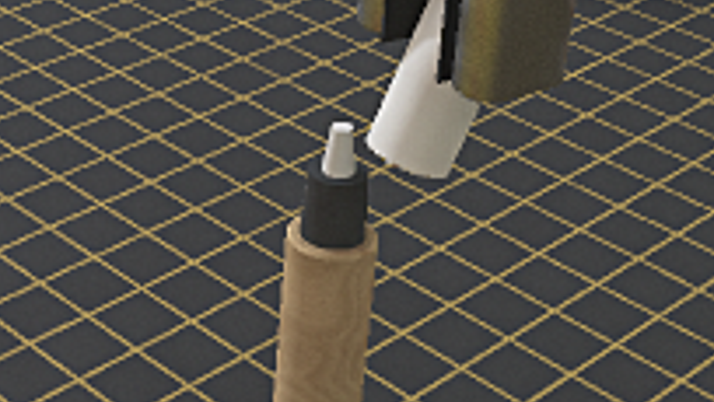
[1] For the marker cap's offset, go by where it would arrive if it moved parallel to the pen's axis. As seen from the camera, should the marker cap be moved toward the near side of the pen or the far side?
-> far
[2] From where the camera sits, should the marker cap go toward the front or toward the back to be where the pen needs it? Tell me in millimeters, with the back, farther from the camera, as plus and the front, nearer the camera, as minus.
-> +11.7 mm
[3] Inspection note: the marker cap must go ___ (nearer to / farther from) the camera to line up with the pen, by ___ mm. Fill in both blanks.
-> Farther from, 11.7 mm
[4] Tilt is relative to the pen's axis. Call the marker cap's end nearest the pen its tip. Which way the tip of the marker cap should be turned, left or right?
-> It should be turned to the right.
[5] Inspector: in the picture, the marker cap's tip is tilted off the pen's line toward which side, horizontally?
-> Left
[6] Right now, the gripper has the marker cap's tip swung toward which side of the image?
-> Left
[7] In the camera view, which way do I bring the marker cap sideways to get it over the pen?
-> To the left
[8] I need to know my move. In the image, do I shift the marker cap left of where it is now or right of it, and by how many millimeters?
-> Left of it, 9.9 mm
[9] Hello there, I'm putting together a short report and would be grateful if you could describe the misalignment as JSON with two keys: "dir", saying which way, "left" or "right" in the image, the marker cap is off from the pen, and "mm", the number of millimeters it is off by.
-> {"dir": "right", "mm": 9.9}
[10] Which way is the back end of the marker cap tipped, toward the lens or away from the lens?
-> Away from the lens
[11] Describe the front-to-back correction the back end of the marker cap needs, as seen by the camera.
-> Leaning toward the camera
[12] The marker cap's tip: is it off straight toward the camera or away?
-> Toward, by 13°.
